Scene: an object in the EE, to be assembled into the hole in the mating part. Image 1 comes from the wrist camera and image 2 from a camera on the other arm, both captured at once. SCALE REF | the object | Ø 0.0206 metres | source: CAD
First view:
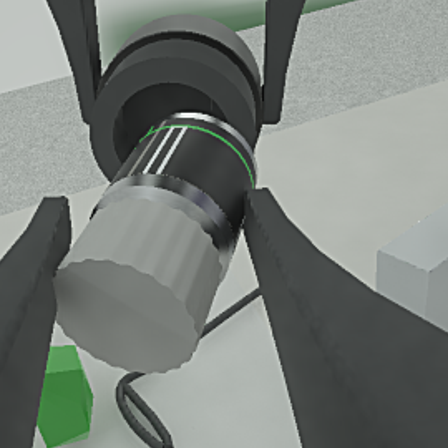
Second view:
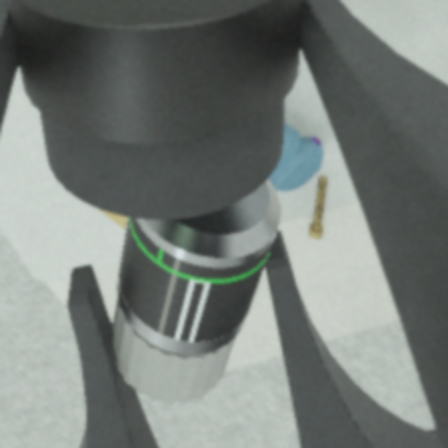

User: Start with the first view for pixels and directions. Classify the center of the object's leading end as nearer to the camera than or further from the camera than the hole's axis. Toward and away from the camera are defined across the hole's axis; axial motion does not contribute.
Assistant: nearer
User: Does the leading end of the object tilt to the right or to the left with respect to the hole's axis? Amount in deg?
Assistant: right, 10°
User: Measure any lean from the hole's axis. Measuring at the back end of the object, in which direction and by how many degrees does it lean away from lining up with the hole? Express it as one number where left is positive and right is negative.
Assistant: +10°
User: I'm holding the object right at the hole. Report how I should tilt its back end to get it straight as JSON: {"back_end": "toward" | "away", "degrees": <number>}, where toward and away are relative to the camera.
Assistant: {"back_end": "toward", "degrees": 8}
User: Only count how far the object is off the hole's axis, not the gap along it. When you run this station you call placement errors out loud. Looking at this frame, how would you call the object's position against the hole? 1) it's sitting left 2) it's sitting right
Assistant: 2
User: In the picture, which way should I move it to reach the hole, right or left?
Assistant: left
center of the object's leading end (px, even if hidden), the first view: (199, 162)
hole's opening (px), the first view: (170, 140)
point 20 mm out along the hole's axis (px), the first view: (156, 194)
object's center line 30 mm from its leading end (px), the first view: (138, 282)
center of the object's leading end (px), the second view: (209, 185)
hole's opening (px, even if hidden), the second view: (163, 134)
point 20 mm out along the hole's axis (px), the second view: (170, 247)
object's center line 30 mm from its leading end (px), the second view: (175, 318)
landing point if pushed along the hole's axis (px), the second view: (208, 132)
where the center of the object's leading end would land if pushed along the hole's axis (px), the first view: (202, 140)
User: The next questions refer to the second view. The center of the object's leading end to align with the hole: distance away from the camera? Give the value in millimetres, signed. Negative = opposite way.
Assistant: -0.2
